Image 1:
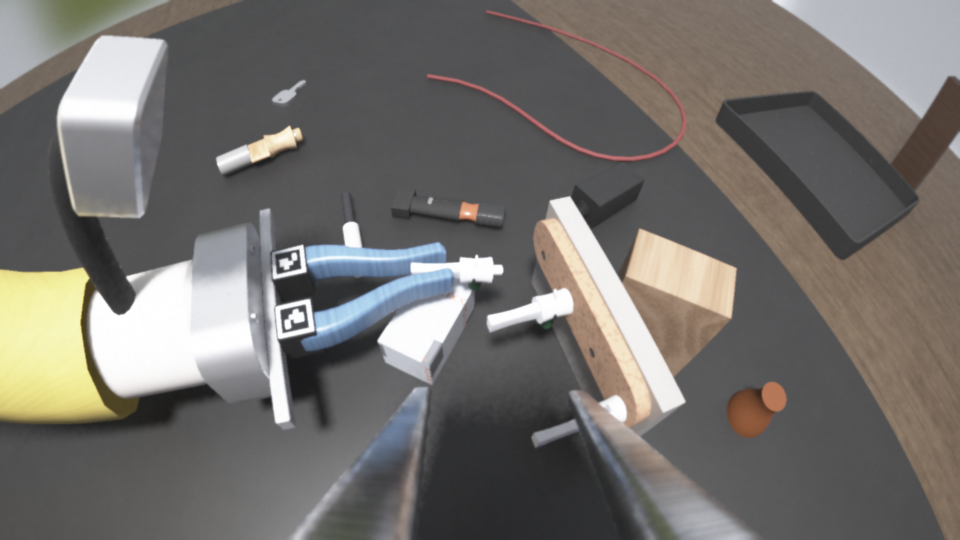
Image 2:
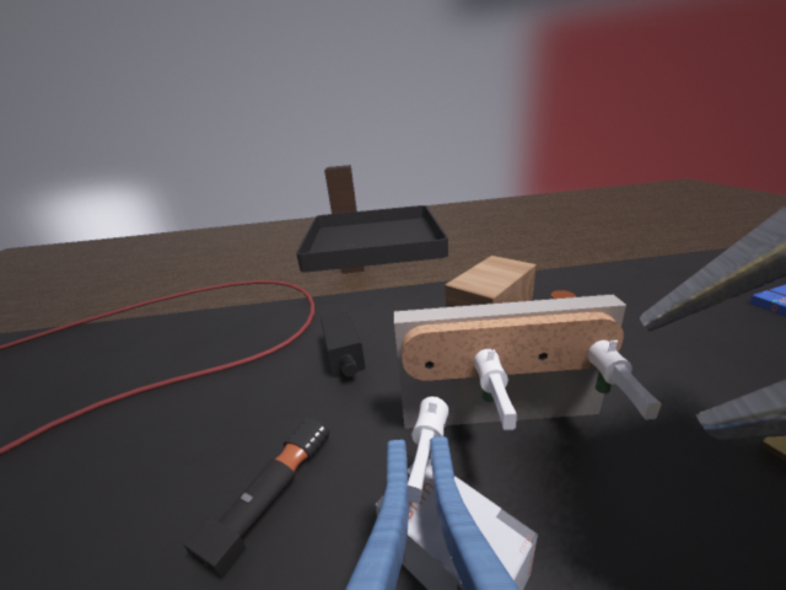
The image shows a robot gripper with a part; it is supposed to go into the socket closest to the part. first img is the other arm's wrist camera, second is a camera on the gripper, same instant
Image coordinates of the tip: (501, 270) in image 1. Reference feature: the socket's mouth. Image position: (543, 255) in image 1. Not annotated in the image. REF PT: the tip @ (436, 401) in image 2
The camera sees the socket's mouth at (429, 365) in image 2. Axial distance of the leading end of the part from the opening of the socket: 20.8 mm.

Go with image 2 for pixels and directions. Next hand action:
Tilt the part's tail end 16° right, pivoting on its tip. Turn it 7° counterclockwise, as seen from its tail end. Shift the part 1 mm left and 2 mm toward the camera. Then guide it straight in.
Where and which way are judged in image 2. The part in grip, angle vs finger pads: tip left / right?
right
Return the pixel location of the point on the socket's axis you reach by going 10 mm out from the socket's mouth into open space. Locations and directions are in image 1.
(523, 260)
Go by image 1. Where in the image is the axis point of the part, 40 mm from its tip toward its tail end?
(414, 270)
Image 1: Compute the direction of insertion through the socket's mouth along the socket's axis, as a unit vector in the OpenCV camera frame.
[0.95, -0.24, 0.21]
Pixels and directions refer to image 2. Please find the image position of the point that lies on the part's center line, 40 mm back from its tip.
(413, 491)
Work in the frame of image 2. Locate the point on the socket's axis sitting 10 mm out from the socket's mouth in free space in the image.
(431, 379)
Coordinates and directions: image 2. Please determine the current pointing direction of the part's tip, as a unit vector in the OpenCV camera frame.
[0.26, -0.45, 0.85]
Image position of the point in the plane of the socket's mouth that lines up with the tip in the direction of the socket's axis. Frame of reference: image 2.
(431, 368)
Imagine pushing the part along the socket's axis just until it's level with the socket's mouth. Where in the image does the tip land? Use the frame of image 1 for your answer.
(543, 259)
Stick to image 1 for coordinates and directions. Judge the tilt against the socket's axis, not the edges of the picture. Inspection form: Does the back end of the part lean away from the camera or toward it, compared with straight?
The back end leans 9° away from the camera.
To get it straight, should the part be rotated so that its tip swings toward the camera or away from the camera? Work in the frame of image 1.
Away from the camera
